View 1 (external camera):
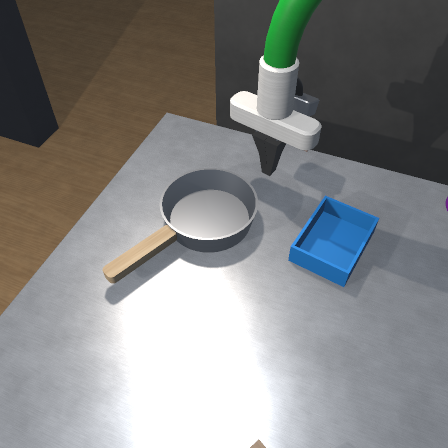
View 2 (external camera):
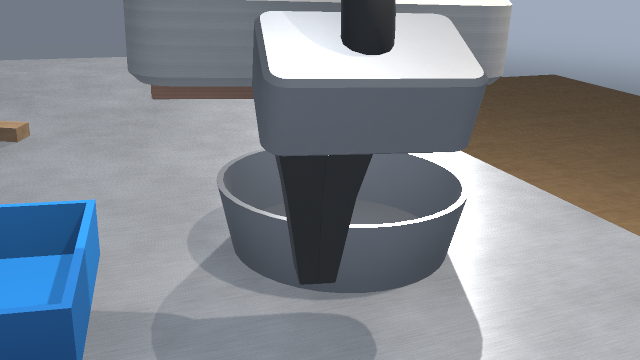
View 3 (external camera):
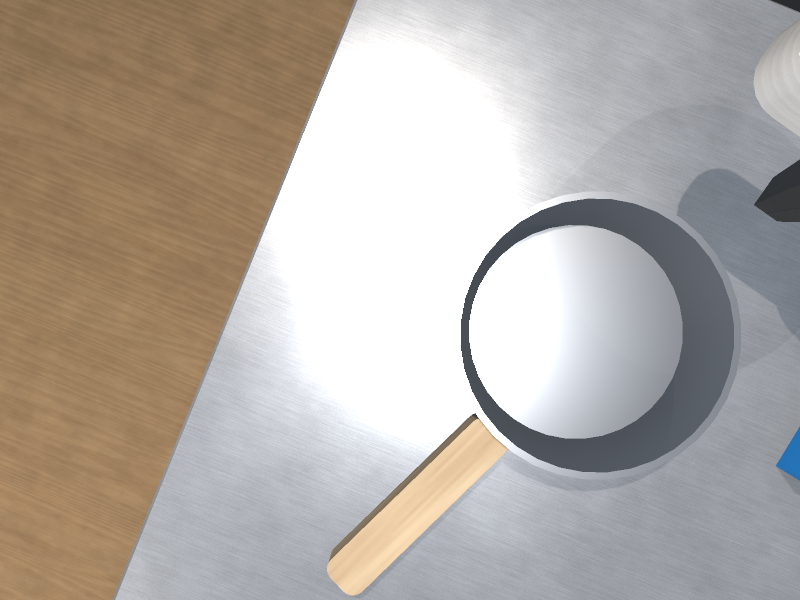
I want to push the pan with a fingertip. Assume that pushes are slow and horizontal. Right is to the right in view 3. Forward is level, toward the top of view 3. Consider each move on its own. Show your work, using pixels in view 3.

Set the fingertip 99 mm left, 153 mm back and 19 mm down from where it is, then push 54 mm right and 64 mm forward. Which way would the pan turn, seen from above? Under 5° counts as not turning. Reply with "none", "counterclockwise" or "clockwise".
Center of mass: (569, 343)
Path: (562, 497) to (664, 374)
Looking along the push, its line passes 48 mm right of the center of mass.
Pushing on the right turns it counterclockwise.
Answer: counterclockwise

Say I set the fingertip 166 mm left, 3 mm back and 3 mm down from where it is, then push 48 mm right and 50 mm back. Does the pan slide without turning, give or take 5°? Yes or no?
Center of mass: (569, 343)
Path: (438, 207) to (535, 307)
Looking along the push, its line passes 3 mm right of the center of mass.
That leaves almost no lever to turn it.
Answer: Yes

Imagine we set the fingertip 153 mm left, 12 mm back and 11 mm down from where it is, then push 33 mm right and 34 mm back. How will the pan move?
Center of mass: (569, 343)
Path: (461, 227) to (525, 293)
The line of the push goes through the center of mass.
That leaves almost no lever to turn it.
Answer: It slides along with almost no turn.

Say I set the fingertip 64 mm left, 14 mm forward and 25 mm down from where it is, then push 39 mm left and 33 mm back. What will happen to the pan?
Center of mass: (569, 343)
Path: (626, 181) to (552, 243)
Looking along the push, its line passes 46 mm right of the center of mass.
Pushing on the right turns it counterclockwise.
Answer: It slides, and turns counterclockwise by about 15° (seen from above).

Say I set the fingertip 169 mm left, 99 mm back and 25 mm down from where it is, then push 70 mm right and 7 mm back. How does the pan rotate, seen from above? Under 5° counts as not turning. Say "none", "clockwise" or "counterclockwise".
Center of mass: (569, 343)
Path: (428, 393) to (560, 406)
Looking along the push, its line passes 34 mm right of the center of mass.
Pushing on the right turns it counterclockwise.
Answer: counterclockwise
